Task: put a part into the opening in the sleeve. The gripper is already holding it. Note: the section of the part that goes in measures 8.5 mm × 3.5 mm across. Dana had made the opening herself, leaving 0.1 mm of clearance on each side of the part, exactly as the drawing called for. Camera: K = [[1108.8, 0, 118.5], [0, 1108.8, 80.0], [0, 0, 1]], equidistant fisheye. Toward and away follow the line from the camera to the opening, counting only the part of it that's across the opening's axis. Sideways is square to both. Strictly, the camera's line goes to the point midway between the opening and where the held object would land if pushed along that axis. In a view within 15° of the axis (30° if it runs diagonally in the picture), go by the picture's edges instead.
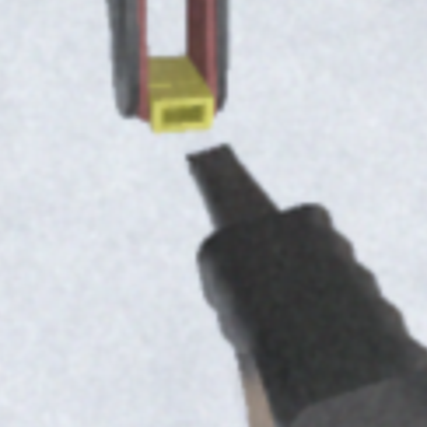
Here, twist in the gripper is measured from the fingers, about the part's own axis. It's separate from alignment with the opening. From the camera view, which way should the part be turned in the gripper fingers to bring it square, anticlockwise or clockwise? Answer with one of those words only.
clockwise

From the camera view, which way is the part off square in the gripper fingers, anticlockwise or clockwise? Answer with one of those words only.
anticlockwise

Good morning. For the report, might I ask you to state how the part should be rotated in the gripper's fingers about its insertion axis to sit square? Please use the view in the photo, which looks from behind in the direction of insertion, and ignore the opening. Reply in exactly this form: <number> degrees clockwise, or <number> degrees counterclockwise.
12 degrees clockwise

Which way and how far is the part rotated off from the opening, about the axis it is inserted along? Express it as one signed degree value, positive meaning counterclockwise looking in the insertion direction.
+13°

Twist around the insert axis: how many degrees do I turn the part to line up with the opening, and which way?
13°, clockwise

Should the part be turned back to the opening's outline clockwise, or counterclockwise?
clockwise

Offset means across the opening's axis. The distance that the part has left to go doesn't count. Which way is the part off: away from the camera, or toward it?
toward

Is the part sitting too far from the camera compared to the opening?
No

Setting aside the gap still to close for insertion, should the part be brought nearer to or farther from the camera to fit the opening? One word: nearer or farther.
farther
